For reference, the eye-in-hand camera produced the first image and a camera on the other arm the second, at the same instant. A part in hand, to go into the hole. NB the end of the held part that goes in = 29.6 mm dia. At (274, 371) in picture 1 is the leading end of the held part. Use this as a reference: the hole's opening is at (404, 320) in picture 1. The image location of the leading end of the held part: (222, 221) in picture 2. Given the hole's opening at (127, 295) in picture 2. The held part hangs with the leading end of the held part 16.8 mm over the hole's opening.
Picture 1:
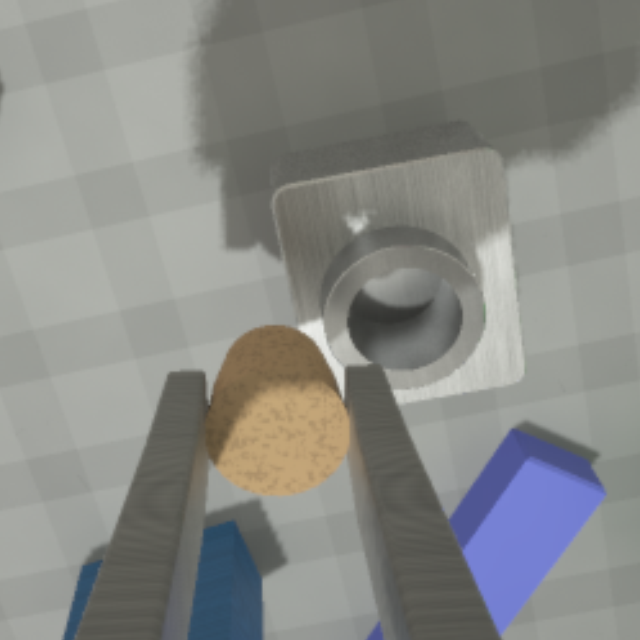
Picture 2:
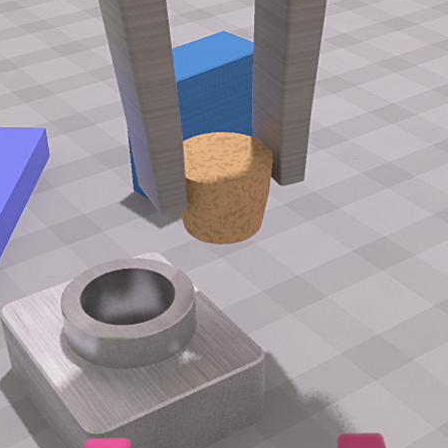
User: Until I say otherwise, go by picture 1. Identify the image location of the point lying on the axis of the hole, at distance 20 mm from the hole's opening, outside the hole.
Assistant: (420, 364)
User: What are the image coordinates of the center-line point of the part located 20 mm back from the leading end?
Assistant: (276, 422)
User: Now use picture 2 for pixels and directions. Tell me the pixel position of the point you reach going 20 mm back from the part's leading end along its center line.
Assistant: (221, 167)
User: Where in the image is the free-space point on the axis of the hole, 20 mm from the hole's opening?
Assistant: (121, 243)
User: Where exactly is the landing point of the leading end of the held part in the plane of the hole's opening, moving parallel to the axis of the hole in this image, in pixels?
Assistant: (224, 264)
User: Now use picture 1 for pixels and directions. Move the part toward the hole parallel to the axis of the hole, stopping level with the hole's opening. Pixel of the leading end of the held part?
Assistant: (273, 334)
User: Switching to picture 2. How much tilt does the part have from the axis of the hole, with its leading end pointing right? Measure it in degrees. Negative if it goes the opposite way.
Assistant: 0
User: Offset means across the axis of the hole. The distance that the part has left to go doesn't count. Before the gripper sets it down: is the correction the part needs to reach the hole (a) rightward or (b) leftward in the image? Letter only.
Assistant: b
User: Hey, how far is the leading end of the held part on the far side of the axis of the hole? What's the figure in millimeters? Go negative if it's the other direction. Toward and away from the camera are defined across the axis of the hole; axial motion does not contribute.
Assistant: 13.8
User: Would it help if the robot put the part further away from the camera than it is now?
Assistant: No
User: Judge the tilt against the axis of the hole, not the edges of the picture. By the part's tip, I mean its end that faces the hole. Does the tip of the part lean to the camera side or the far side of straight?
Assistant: It leans to the far side, by 2°.
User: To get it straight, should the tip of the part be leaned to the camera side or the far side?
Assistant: Lean it 2° to the camera side.
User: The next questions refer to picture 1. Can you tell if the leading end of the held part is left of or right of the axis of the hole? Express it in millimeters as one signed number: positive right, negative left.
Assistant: -34.7
